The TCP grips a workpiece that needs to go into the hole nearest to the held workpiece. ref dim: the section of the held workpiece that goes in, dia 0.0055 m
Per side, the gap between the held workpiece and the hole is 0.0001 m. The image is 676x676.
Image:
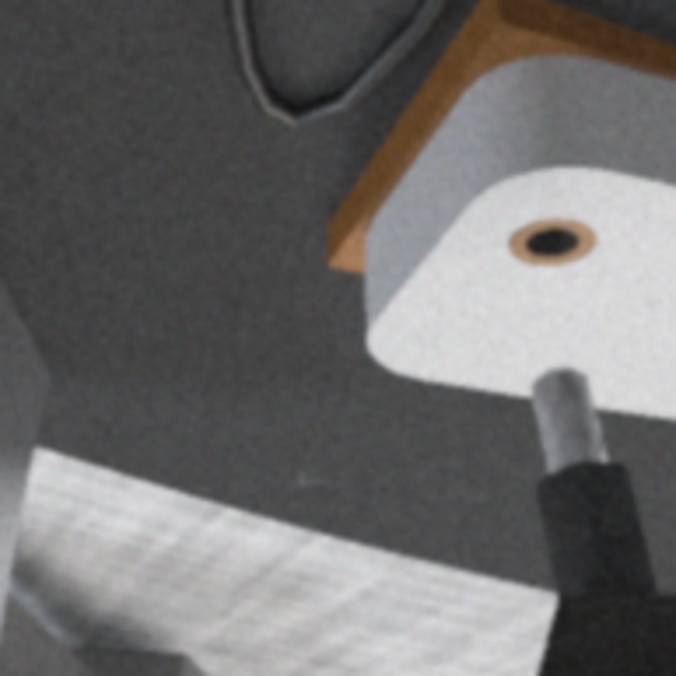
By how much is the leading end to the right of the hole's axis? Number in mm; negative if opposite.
-0.6
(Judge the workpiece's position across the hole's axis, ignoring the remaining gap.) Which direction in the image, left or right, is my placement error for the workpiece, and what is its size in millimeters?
Left, 0.6 mm
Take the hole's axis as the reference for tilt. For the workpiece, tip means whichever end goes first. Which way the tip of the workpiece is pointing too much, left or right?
It points too much to the left.
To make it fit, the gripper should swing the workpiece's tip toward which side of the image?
Right
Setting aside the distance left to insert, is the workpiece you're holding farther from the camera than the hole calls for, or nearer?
Nearer
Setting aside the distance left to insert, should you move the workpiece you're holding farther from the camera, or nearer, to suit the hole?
Farther
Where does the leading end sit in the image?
(557, 375)
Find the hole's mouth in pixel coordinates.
(552, 242)
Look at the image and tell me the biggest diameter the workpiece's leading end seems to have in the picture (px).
40 px
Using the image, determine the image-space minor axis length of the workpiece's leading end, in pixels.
16 px
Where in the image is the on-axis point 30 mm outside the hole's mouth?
(577, 513)
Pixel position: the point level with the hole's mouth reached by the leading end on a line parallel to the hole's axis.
(544, 227)
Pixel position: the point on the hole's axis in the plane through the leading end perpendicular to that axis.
(565, 388)
